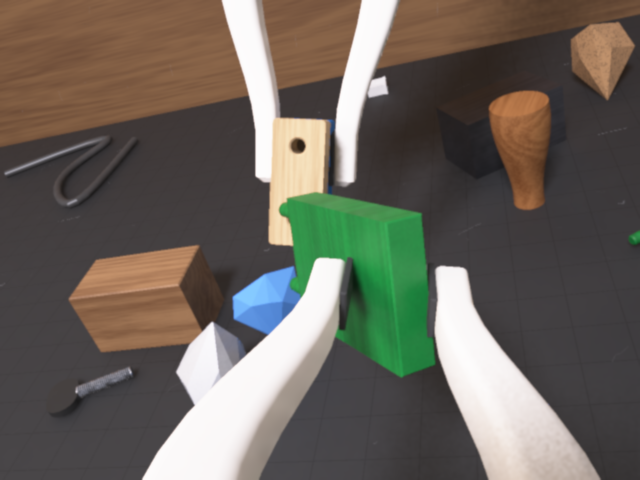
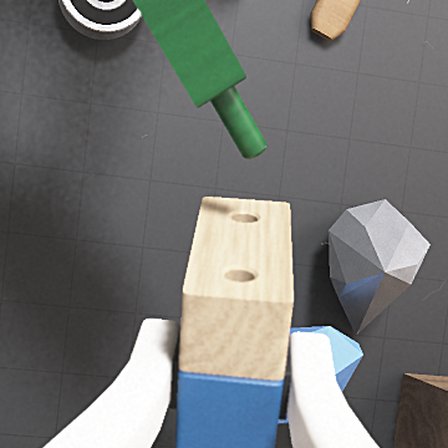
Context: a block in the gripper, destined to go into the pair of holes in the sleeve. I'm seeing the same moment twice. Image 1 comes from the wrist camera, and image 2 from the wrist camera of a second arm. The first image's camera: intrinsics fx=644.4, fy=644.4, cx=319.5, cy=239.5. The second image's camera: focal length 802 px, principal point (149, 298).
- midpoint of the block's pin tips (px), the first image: (290, 247)
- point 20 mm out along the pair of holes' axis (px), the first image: (286, 190)
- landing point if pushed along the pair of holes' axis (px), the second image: (241, 203)
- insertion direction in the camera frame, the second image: [-0.02, 0.87, 0.49]
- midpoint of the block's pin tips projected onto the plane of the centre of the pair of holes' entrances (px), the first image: (297, 239)
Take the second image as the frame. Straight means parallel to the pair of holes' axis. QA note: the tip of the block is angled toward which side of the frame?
Right
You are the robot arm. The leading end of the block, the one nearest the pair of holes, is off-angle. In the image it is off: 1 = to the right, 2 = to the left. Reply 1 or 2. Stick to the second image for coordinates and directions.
1
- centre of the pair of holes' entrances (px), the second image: (242, 242)
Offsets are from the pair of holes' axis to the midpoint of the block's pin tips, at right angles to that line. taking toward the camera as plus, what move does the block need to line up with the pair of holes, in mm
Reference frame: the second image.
+18.4 mm
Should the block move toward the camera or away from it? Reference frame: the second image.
toward
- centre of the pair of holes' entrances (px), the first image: (296, 183)
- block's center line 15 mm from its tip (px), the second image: (207, 67)
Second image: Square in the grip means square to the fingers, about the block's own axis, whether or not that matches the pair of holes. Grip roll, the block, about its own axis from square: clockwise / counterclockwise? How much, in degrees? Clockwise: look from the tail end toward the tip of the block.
11° counterclockwise
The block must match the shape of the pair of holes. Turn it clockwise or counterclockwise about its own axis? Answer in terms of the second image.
clockwise
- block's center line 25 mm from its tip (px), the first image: (326, 262)
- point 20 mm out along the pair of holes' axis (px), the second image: (252, 132)
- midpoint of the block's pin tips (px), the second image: (247, 136)
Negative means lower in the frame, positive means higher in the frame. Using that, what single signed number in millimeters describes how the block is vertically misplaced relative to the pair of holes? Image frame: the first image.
-18.4 mm
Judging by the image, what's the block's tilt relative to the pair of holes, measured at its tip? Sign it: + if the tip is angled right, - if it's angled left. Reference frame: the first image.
-33°
